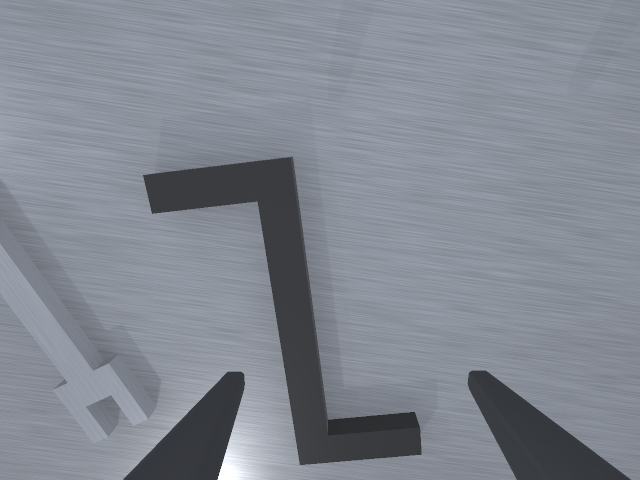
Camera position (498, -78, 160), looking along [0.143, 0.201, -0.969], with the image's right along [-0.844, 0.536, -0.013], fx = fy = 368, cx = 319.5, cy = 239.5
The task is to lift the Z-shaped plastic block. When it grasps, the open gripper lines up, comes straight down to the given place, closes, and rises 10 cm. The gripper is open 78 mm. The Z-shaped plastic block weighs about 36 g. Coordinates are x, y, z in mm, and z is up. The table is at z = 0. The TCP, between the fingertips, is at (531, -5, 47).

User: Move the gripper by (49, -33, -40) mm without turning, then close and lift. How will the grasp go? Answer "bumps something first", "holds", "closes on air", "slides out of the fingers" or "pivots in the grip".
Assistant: bumps something first

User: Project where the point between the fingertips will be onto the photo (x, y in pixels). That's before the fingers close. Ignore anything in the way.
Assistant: (219, 319)
